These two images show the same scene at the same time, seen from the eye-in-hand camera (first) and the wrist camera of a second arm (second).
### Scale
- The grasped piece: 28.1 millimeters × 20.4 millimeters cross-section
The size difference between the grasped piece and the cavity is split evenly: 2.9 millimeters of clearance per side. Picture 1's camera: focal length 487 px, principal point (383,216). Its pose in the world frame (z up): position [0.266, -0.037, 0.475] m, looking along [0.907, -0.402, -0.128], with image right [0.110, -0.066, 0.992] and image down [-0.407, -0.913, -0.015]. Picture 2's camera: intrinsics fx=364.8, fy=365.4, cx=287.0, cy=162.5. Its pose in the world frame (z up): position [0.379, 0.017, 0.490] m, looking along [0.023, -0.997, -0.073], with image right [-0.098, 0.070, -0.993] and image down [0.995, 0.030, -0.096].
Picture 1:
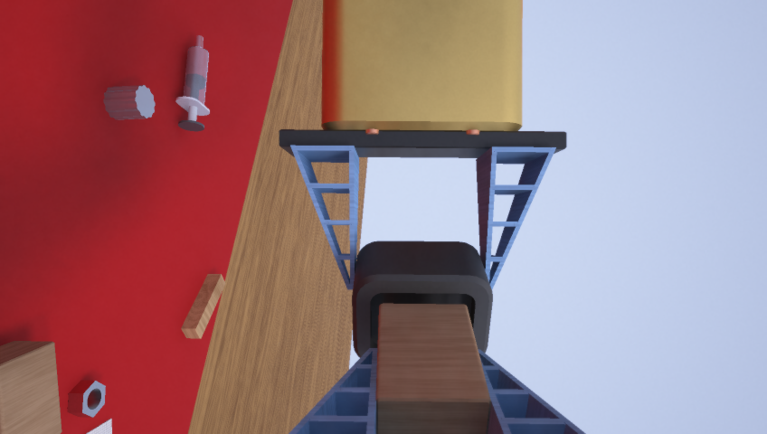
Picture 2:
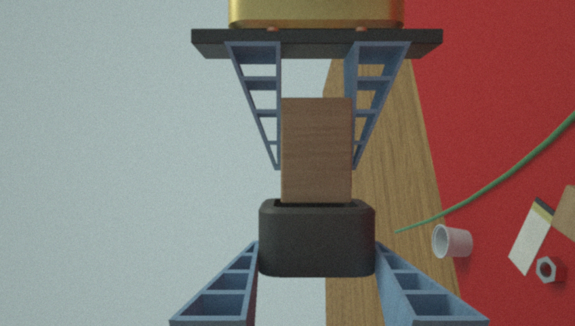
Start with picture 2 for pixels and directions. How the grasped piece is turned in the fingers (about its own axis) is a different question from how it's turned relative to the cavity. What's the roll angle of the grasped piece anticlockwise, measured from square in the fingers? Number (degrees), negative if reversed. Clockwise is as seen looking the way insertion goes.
0
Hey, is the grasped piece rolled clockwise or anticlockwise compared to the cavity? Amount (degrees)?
0 deg
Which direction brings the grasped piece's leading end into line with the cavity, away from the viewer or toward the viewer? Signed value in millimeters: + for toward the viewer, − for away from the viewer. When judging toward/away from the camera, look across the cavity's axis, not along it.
0
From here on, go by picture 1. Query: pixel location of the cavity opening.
(421,327)
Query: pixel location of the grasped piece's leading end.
(421,329)
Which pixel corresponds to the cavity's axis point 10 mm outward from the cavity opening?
(423,346)
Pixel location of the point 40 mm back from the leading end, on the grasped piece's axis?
(431,426)
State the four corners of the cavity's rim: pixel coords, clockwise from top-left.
(370,292), (476,293), (470,359), (370,358)
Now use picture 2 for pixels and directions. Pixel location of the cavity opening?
(314,202)
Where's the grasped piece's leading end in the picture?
(314,199)
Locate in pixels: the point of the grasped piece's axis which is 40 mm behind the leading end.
(314,104)
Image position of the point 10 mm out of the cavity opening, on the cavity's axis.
(314,178)
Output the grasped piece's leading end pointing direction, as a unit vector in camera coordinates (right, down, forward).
[0.00, 1.00, 0.03]
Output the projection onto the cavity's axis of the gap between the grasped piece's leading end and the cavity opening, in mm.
1 mm
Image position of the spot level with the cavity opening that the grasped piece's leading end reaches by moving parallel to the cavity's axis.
(314,202)
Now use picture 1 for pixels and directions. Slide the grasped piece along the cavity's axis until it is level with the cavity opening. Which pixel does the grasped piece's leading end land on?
(421,327)
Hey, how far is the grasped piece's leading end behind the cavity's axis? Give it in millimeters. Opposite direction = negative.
0
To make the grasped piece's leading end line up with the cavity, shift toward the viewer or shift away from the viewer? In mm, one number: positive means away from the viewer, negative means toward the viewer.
0
